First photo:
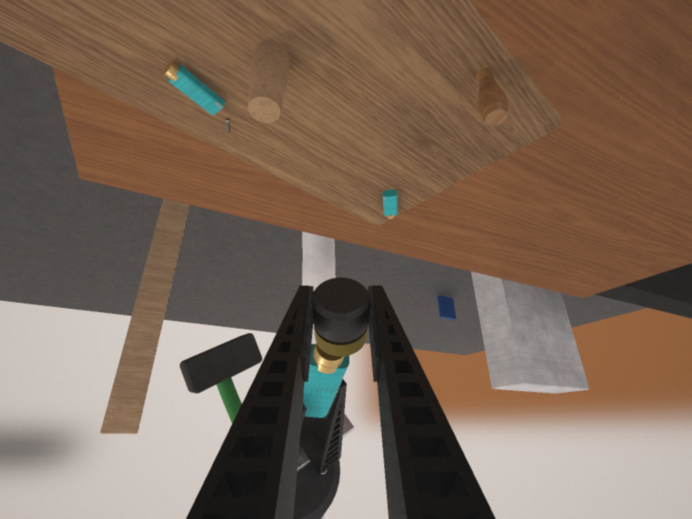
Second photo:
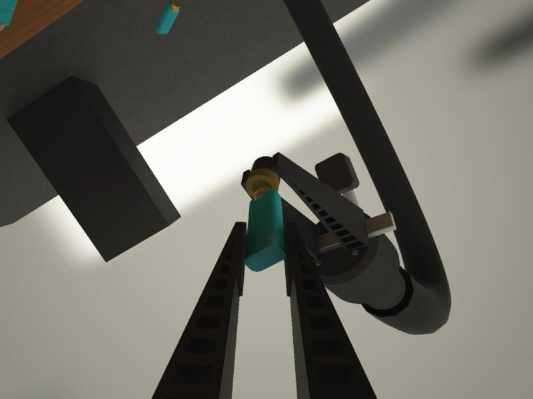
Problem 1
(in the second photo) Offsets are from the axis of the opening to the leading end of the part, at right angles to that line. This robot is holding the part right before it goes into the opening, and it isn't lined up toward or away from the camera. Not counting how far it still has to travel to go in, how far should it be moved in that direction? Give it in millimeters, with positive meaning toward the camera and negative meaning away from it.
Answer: -2.8 mm
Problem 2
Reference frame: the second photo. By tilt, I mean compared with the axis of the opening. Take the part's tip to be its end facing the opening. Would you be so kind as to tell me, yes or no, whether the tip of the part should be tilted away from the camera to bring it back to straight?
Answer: No
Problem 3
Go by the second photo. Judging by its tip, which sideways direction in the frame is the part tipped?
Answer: Left
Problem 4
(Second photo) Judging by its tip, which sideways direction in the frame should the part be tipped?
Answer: Right
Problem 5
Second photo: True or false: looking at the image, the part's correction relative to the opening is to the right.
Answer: False
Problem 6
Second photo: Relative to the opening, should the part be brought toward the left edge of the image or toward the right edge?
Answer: It should be brought toward the left edge.
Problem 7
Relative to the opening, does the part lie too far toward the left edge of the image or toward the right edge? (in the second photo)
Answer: It lies too far toward the right edge.
